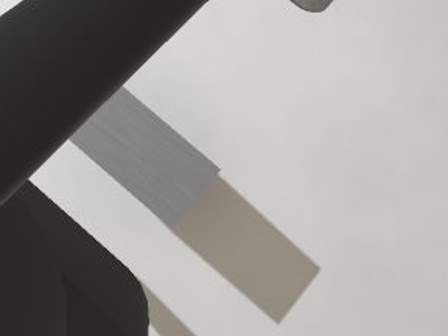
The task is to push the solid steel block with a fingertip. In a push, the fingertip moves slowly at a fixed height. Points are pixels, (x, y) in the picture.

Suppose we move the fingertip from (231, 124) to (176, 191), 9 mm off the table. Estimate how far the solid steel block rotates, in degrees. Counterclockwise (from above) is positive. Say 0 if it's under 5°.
-33
